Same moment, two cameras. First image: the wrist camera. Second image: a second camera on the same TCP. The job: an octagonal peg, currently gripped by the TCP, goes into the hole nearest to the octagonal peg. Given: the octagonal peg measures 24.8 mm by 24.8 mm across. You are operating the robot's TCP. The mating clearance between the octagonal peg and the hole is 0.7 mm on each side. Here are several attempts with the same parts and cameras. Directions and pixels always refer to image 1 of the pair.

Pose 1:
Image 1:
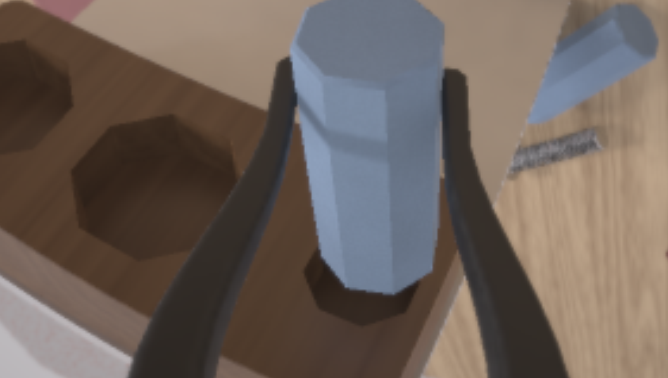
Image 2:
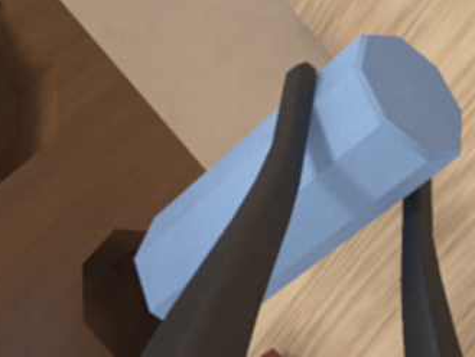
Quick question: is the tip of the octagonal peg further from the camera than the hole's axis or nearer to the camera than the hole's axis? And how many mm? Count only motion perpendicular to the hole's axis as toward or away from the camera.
Further, 1.0 mm
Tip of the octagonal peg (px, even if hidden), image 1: [380, 247]
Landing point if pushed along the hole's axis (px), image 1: [377, 272]

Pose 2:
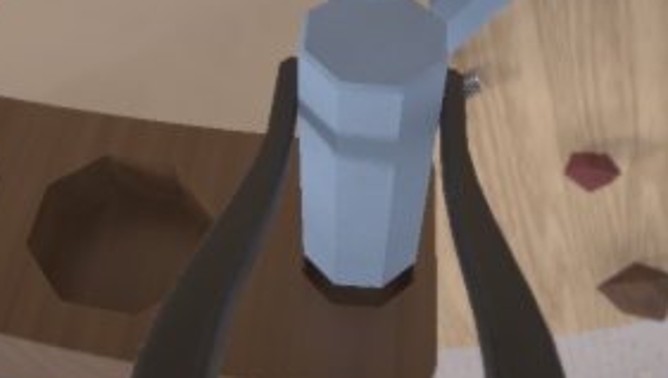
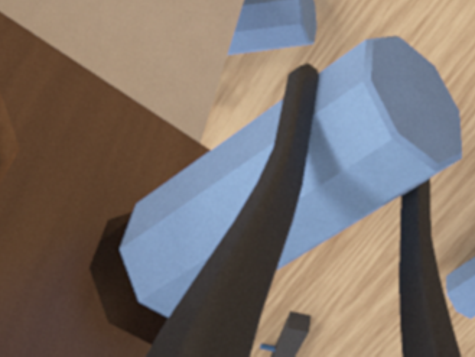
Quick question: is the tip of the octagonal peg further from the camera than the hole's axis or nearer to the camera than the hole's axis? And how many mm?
0.0 mm
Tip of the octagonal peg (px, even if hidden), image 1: [360, 241]
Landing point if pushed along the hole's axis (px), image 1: [359, 258]

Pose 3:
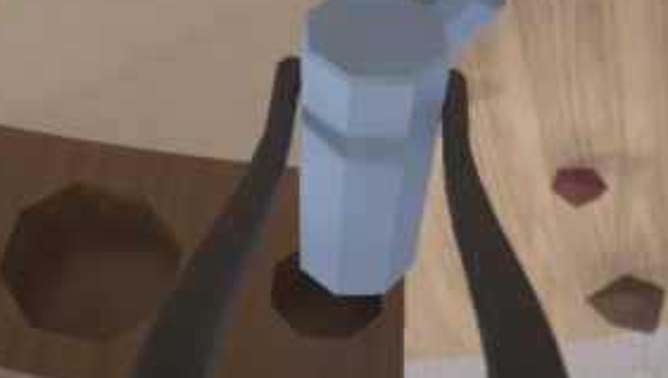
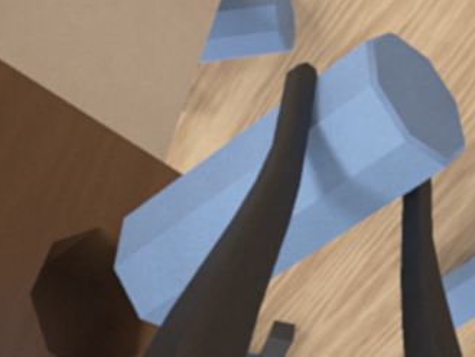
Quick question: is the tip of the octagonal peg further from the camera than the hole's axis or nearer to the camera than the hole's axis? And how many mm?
Further, 3.6 mm
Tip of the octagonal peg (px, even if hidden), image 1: [355, 250]
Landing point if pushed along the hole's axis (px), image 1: [354, 277]

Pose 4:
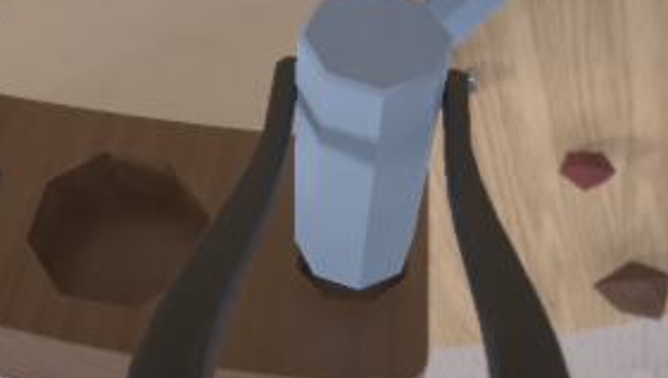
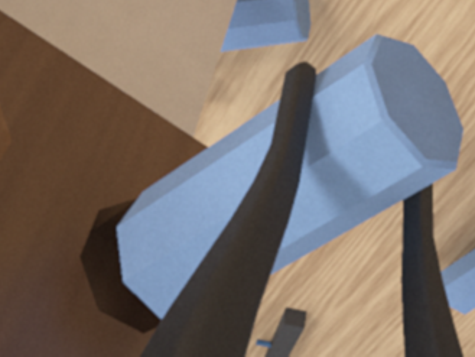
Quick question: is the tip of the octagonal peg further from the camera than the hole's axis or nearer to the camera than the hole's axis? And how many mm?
Nearer, 2.8 mm
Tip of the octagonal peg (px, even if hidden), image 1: [354, 240]
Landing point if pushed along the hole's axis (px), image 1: [353, 262]

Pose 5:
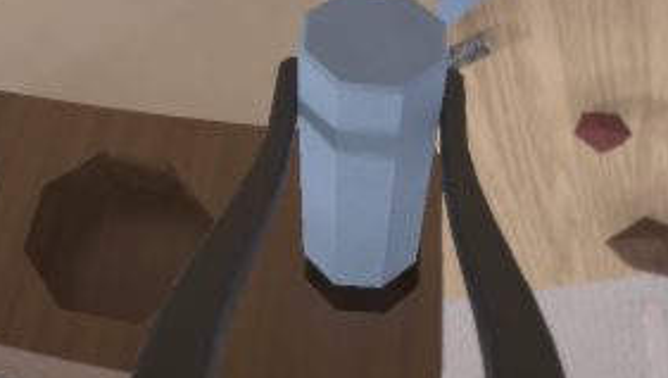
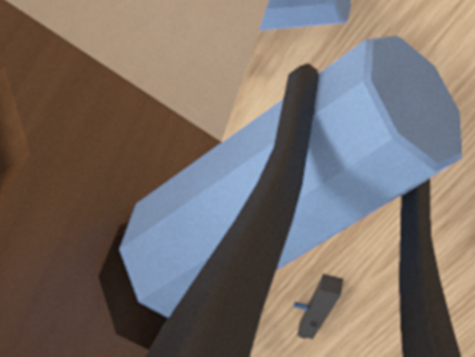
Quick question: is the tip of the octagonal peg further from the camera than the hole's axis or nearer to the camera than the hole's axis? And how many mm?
Further, 3.3 mm
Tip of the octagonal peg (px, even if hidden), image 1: [360, 241]
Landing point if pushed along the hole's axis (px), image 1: [360, 247]

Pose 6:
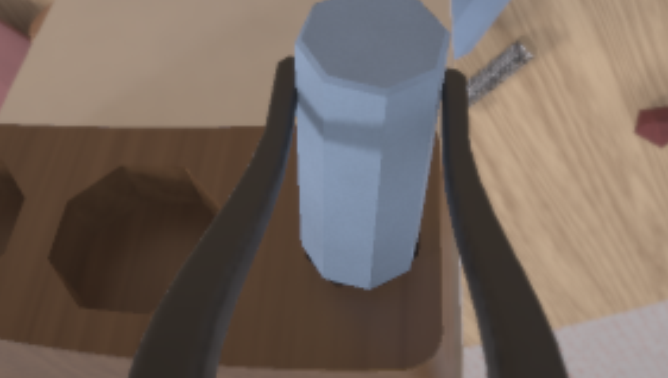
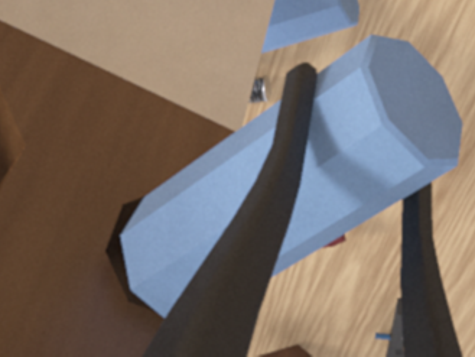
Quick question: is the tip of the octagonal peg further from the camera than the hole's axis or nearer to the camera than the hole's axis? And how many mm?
Nearer, 2.6 mm
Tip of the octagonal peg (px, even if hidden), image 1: [360, 241]
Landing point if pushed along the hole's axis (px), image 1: [362, 246]
